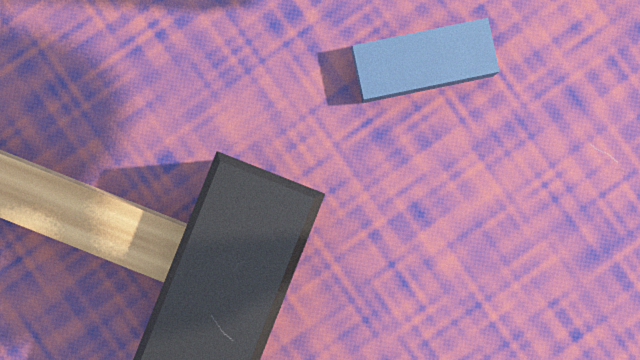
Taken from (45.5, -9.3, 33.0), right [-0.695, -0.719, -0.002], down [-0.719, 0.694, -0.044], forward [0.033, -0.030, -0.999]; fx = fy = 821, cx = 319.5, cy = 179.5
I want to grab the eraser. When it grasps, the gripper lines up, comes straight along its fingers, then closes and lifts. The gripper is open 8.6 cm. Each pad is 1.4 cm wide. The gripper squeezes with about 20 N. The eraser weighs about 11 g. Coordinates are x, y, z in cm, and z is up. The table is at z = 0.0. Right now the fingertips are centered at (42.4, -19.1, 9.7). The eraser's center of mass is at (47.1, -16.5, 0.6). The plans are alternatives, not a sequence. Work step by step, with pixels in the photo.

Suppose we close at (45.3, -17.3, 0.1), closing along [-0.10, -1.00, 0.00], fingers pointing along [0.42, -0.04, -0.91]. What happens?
Open fingertips: (385, 147) and (552, 15)
Their height above the table: 0.1 cm
Way in: a finger hits the table at (388, 163).
Answer: A finger hits the table on the way in.

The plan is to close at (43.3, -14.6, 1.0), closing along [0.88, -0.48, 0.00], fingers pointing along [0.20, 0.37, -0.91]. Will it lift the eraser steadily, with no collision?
Open fingertips: (429, 56) and (490, 268)
Their height above the table: 1.0 cm
Way in: a finger hits the eraser at (445, 43).
Answer: No
